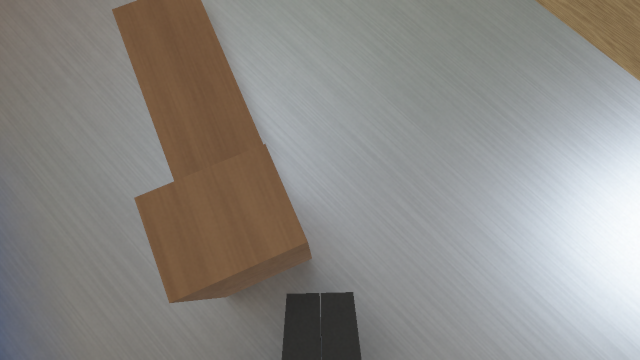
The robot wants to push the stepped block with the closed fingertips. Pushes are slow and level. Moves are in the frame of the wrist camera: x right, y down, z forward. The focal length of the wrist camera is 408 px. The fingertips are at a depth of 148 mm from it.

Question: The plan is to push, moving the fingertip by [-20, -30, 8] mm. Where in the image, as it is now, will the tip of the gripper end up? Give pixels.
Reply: [267, 228]

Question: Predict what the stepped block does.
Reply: It slides along with almost no turn.
